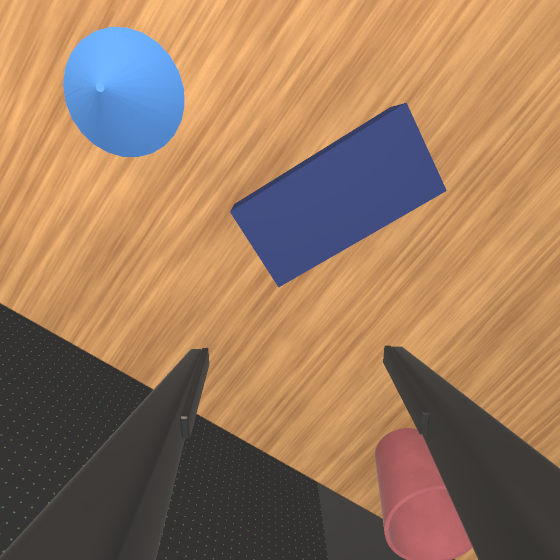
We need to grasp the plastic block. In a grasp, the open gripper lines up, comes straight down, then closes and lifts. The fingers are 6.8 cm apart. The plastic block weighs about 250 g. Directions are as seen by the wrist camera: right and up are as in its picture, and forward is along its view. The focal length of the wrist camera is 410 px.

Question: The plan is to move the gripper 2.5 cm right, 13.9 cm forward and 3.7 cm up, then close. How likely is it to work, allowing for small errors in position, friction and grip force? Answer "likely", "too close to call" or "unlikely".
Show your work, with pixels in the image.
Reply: Open fingertips: [277, 269] and [370, 269]
Their height above the table: 1.9 cm
Way in: a finger hits the plastic block at [274, 281].
Answer: unlikely

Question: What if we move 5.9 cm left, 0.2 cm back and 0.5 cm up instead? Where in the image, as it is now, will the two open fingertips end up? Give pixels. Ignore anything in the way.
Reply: [54, 343] and [232, 340]

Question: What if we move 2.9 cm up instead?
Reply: [209, 282] and [383, 280]

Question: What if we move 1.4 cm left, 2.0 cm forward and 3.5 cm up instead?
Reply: [183, 267] and [338, 266]

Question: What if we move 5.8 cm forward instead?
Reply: [228, 335] and [355, 334]

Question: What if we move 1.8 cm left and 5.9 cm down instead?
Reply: [161, 507] and [336, 504]

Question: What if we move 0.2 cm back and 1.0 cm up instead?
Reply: [207, 331] and [385, 328]

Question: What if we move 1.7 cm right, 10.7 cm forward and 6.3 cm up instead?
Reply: [263, 228] and [367, 227]

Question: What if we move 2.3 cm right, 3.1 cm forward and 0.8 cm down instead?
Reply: [270, 360] and [415, 358]
